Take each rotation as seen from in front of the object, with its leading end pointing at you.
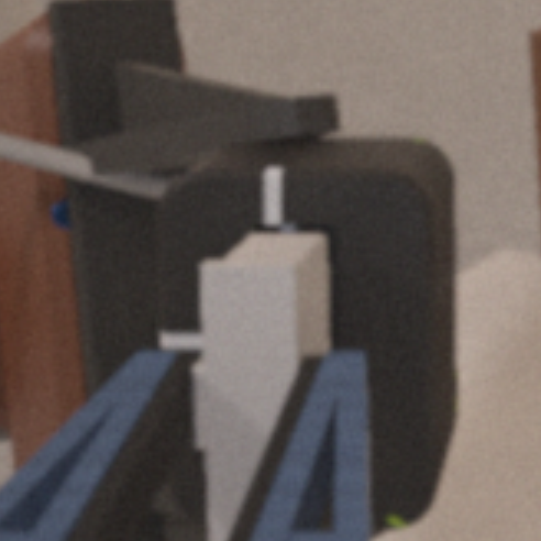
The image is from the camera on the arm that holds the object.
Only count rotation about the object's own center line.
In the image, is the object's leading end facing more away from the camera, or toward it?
away
